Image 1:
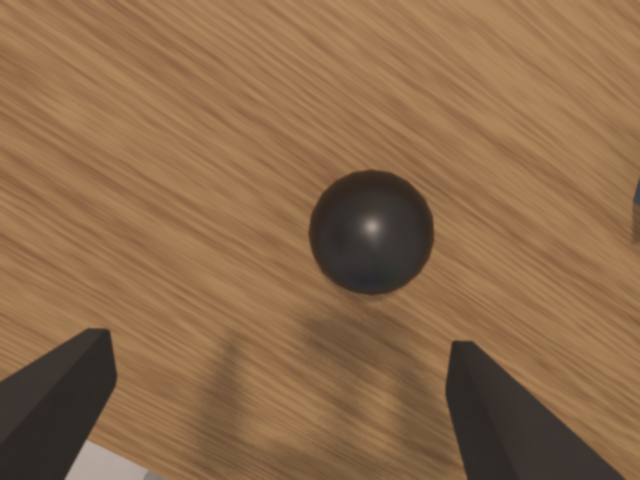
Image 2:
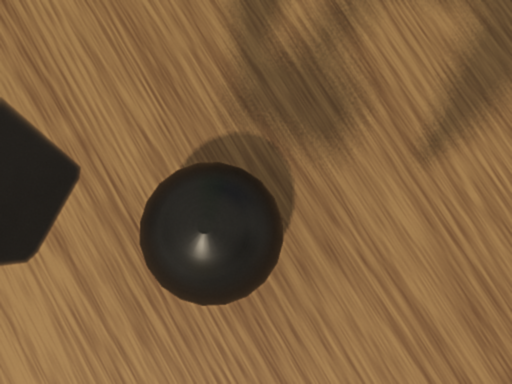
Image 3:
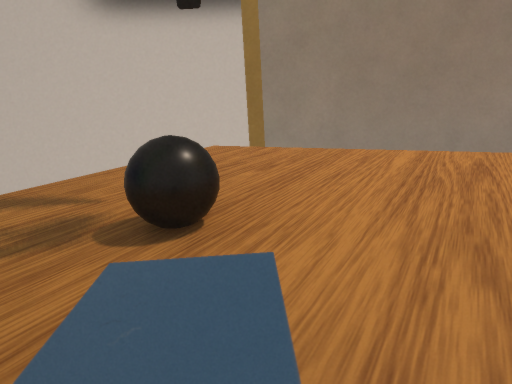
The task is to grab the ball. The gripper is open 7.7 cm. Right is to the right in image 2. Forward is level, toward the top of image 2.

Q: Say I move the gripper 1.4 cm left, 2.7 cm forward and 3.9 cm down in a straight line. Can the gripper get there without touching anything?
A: Yes
